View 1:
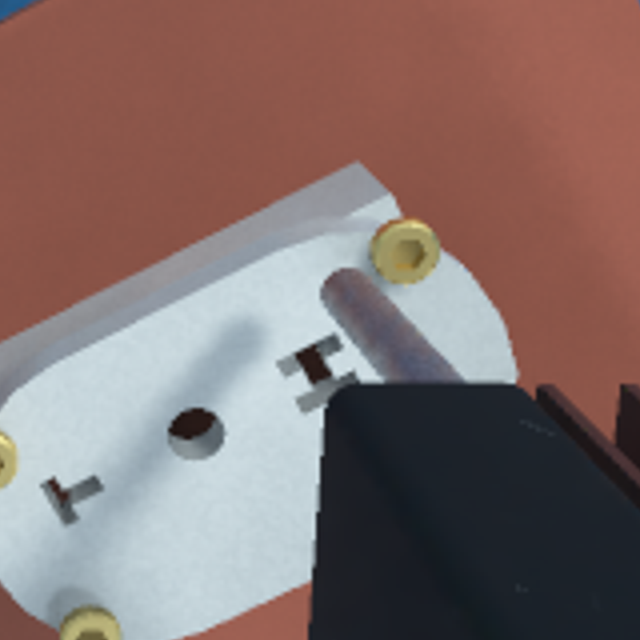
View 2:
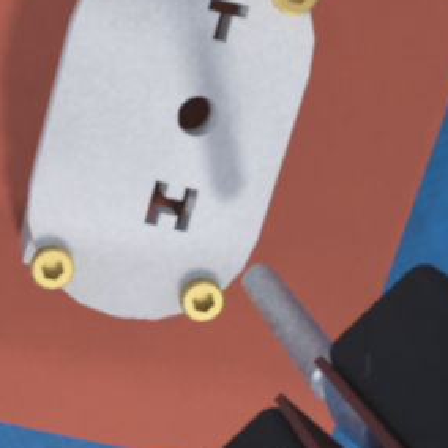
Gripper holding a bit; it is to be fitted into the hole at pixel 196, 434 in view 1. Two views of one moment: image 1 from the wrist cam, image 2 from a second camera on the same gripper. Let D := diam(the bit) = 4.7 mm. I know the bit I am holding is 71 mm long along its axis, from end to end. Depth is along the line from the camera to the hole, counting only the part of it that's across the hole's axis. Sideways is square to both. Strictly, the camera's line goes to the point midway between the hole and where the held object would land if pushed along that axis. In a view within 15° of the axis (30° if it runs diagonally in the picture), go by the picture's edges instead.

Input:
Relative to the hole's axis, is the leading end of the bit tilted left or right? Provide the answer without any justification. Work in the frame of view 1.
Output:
left

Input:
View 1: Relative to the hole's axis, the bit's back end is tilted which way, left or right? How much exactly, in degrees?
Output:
right, 2°

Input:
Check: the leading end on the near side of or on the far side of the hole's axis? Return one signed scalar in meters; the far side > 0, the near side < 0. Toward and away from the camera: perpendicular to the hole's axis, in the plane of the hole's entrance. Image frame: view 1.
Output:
-0.011

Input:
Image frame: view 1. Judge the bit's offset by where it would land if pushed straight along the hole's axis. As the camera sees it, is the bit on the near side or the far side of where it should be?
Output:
the near side

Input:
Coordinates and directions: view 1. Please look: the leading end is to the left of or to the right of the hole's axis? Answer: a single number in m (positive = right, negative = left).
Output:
0.019

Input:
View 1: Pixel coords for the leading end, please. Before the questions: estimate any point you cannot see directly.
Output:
(345, 290)

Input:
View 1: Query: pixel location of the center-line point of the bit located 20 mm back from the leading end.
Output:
(420, 378)

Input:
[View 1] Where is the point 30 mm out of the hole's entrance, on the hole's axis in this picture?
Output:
(257, 592)

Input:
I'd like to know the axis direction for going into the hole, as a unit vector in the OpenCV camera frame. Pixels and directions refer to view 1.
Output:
[0.00, -0.27, 0.96]

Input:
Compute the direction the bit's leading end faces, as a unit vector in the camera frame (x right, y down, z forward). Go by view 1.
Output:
[-0.03, -0.28, 0.96]

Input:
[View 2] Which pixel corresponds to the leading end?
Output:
(258, 279)

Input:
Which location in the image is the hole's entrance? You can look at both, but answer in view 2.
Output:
(197, 116)

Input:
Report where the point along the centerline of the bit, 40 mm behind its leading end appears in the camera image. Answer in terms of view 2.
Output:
(362, 419)

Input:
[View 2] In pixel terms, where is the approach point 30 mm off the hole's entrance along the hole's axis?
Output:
(256, 160)

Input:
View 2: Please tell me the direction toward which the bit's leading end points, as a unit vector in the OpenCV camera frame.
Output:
[0.03, -0.28, 0.96]

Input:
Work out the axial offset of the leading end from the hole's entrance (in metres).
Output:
0.011 m

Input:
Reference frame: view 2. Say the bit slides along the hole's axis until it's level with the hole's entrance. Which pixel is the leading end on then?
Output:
(238, 255)

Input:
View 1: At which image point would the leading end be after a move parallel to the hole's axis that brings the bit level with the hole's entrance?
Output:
(316, 253)

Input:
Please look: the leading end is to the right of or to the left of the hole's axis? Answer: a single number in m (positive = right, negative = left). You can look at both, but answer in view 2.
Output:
0.007

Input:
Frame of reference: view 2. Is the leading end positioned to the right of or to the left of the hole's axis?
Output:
right

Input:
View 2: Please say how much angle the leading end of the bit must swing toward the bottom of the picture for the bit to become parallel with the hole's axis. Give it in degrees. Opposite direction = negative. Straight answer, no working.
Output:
1
